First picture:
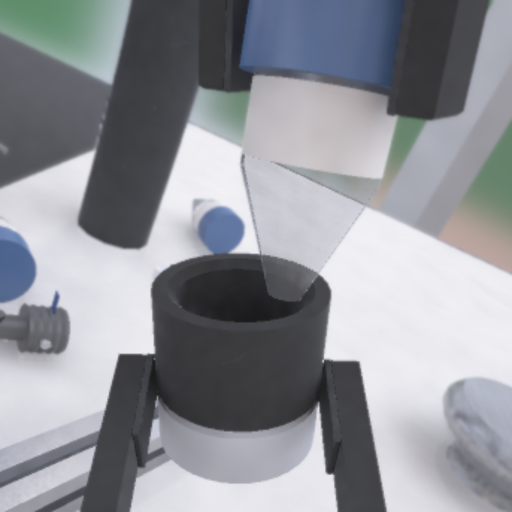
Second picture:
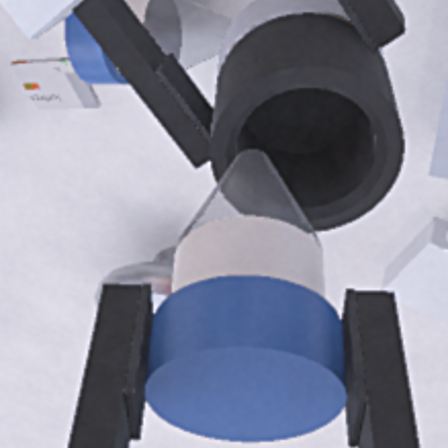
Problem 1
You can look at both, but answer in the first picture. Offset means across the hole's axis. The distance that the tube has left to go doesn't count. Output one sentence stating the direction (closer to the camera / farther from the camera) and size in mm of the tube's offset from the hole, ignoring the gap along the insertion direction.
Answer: The tube is 5.9 mm closer to the camera.

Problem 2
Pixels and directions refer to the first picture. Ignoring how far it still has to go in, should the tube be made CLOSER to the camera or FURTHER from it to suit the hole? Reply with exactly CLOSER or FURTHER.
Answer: FURTHER

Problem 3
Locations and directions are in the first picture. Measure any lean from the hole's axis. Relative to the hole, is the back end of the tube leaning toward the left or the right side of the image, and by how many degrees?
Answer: Toward the right side, 7 degrees

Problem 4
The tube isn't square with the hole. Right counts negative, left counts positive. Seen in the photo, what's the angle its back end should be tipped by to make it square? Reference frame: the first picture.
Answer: 7°

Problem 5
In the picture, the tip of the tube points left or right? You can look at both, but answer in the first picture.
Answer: left

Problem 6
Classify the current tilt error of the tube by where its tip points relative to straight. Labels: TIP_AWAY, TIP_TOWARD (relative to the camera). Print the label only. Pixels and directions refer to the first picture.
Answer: TIP_TOWARD

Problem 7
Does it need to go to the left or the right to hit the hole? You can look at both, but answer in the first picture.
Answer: left

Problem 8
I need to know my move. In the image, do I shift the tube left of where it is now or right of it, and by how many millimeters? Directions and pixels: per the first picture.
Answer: Left of it, 9.5 mm
